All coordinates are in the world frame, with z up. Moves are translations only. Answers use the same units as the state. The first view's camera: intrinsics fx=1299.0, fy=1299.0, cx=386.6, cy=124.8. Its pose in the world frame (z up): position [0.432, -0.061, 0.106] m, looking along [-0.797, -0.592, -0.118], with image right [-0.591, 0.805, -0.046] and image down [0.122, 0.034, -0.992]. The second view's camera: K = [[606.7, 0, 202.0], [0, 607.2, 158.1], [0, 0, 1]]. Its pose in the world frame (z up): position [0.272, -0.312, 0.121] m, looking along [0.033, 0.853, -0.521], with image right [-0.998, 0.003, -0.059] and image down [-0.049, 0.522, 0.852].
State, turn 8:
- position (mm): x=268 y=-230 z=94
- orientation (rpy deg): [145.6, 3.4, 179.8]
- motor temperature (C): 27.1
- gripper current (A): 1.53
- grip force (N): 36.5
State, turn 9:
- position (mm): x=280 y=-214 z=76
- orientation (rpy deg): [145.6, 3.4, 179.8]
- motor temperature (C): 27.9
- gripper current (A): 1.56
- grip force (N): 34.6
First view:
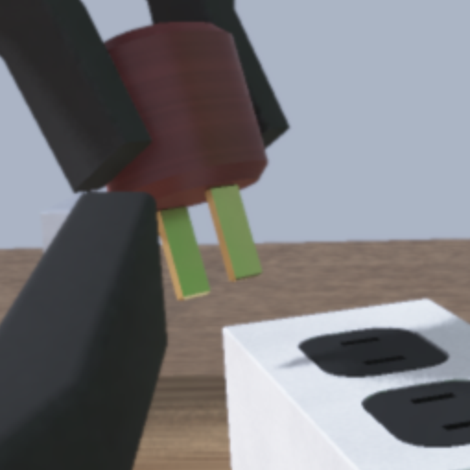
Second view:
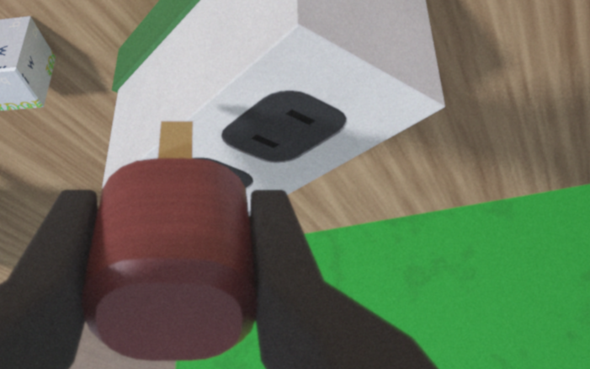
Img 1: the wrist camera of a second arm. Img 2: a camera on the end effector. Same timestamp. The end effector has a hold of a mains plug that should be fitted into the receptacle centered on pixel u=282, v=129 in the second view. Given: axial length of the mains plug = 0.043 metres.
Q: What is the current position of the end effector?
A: x=280 y=-214 z=76
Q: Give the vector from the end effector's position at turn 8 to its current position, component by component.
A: x=12 y=16 z=-18
